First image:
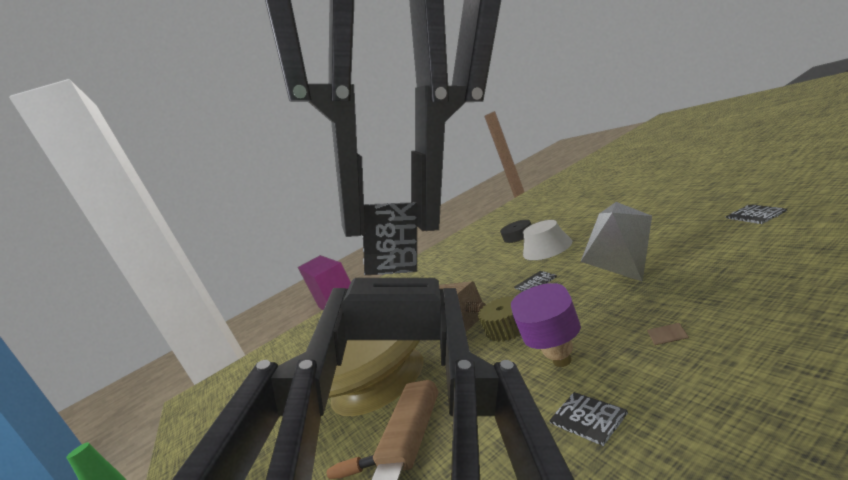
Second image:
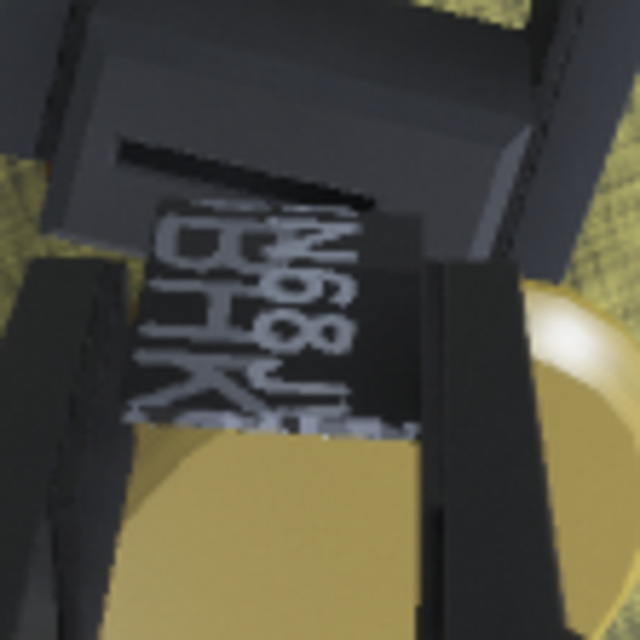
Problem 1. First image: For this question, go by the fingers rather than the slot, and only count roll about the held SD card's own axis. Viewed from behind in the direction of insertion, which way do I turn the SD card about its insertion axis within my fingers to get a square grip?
Anticlockwise

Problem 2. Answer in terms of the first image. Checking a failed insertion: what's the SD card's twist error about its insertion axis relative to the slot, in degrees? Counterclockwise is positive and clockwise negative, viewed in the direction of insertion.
11°

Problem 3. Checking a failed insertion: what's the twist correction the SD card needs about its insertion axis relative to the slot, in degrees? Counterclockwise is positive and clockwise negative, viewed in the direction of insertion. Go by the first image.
-11°

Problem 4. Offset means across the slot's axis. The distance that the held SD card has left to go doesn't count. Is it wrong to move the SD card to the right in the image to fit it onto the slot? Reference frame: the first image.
No

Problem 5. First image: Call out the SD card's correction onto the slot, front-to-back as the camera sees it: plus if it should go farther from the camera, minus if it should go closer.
+1 mm

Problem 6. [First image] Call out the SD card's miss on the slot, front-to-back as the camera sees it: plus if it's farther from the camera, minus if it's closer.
-1 mm
